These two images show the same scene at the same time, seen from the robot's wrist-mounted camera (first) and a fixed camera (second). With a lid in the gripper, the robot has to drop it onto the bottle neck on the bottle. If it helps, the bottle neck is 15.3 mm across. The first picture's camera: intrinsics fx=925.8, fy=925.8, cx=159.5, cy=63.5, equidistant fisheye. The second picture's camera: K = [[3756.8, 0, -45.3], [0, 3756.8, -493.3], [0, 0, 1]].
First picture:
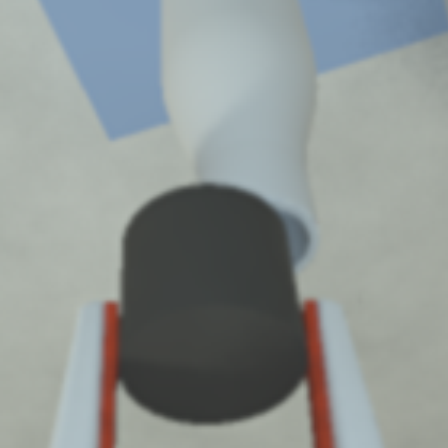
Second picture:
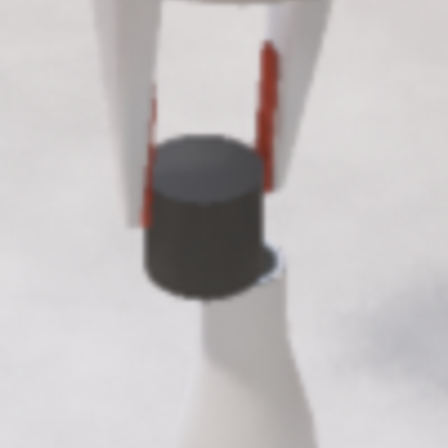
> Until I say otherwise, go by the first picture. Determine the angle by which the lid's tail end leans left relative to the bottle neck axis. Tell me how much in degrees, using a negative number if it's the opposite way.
-0.4

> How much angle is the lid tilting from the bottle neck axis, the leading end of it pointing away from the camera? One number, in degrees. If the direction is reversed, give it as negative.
-0.6
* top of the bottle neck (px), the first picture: (261, 245)
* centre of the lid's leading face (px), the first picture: (205, 245)
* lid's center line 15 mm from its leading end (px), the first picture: (211, 334)
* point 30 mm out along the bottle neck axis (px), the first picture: (284, 436)
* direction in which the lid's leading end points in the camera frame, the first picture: [-0.01, -0.53, 0.85]
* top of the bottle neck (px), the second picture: (242, 260)
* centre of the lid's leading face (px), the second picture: (204, 266)
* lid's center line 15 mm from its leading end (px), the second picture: (203, 193)
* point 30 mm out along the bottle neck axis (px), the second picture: (239, 113)
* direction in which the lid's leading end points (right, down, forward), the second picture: [0.04, 0.91, 0.40]
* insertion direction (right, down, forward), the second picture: [0.05, 0.92, 0.40]
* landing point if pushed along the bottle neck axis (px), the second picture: (204, 268)
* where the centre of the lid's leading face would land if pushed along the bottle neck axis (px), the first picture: (205, 242)
